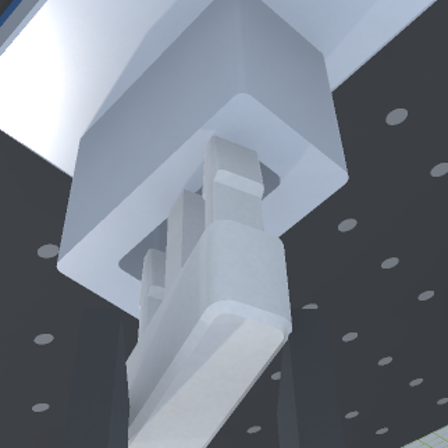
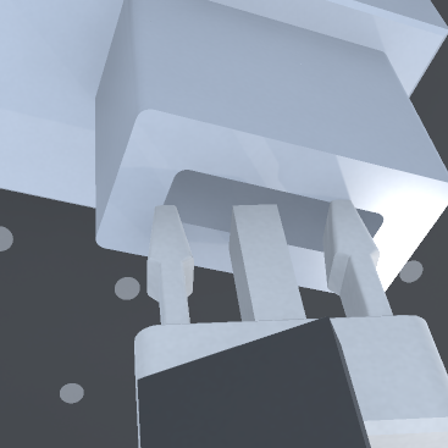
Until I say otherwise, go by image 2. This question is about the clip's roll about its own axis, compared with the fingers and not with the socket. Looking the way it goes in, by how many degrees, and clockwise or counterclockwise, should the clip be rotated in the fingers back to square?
It should be rotated 25° counterclockwise back to square.

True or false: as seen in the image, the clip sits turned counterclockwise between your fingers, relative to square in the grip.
False

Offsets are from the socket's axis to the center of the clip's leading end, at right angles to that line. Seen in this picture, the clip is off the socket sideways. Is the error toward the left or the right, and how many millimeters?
Toward the left, 3.1 mm

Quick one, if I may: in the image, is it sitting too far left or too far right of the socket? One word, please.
left

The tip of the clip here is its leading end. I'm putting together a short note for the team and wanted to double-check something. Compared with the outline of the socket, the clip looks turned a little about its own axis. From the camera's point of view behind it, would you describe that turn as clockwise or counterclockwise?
Counterclockwise

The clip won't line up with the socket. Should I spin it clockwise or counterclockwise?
Spin it 17° clockwise.

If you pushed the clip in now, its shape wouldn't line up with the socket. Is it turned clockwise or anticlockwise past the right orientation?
It's turned anticlockwise past it.
